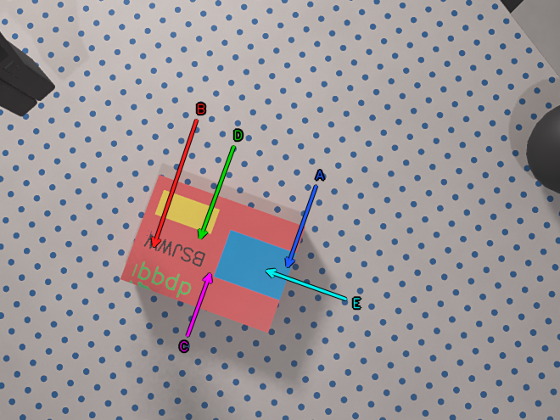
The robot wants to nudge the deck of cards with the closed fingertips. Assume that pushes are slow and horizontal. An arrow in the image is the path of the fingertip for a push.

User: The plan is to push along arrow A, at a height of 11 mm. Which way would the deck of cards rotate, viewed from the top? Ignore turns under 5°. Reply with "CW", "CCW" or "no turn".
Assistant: CW
